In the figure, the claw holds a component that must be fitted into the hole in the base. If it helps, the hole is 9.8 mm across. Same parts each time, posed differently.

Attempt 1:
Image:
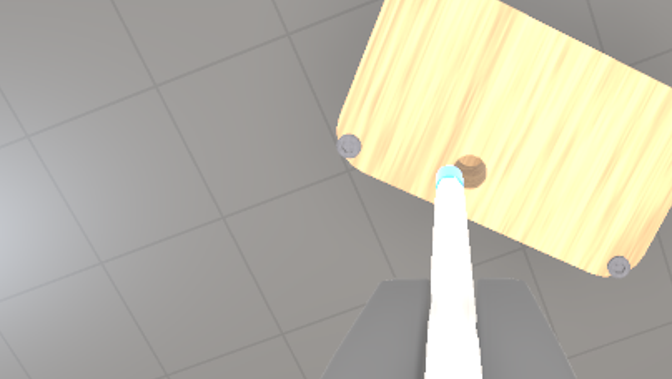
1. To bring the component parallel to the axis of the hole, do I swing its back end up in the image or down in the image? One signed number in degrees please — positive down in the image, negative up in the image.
-2
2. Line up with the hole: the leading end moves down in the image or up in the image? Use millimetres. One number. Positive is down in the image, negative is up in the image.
1
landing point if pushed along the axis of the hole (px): (451, 169)
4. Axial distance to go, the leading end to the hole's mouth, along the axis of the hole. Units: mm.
Hard to tell when looking along the axis: probably 0 to 18 mm. A look from the side would settle it.

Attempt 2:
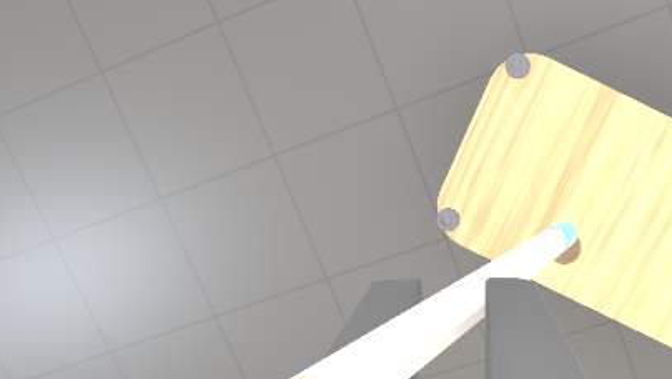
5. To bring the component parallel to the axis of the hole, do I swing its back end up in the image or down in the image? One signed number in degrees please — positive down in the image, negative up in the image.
4
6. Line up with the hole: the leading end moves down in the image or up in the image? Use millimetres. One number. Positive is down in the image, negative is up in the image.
6
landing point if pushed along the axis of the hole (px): (565, 226)
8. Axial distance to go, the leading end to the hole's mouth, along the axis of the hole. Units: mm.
Hard to tell when looking along the axis: probably 0 to 17 mm. A look from the side would settle it.

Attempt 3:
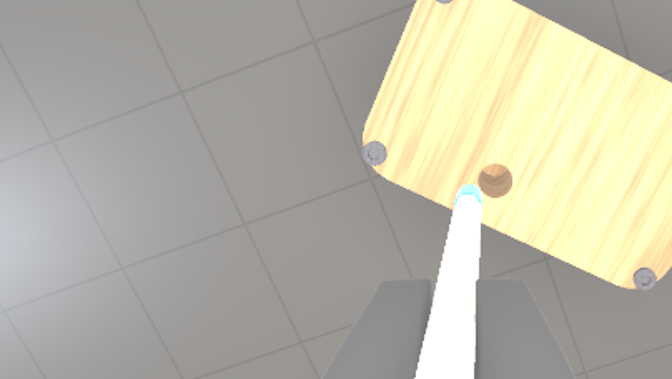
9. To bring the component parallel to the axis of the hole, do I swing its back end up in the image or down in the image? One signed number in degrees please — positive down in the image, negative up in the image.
0
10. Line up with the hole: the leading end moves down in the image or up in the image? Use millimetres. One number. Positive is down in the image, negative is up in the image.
-3
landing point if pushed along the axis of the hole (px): (470, 190)
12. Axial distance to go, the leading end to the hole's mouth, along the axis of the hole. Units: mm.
Hard to tell when looking along the axis: probably 0 to 15 mm. A look from the side would settle it.
